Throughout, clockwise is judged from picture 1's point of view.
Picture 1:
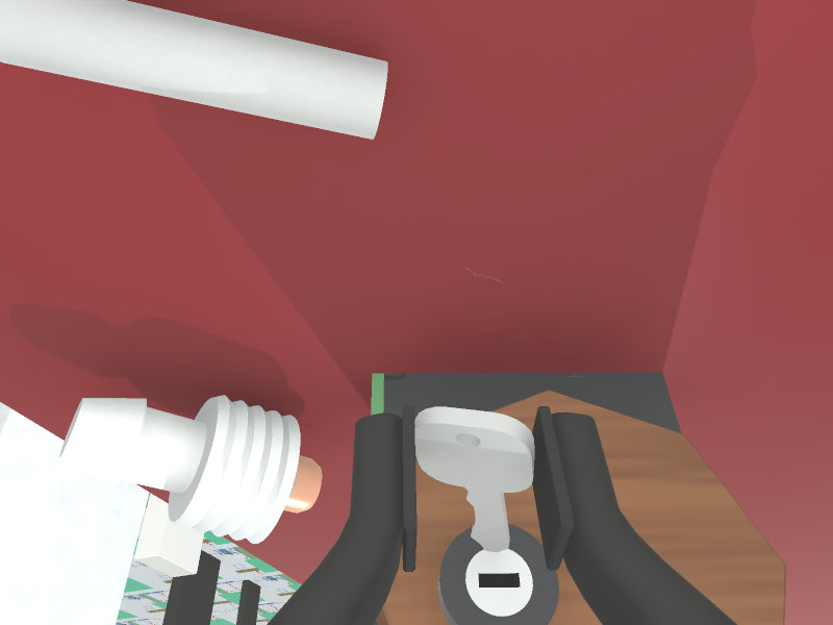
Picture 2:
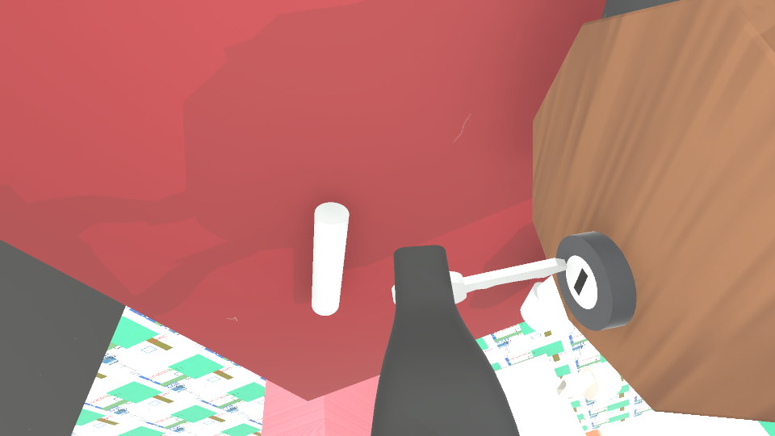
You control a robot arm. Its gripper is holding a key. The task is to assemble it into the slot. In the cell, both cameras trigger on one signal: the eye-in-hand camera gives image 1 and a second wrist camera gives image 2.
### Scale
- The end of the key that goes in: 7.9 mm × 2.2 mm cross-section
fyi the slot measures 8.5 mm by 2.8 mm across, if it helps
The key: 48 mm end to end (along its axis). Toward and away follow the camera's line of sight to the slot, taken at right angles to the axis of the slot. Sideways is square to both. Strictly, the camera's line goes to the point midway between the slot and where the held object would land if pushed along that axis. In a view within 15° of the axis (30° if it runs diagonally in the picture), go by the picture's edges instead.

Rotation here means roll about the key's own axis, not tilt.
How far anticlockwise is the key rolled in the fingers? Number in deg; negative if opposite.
-15
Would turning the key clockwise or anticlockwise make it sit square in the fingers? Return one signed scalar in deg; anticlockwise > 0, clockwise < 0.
15
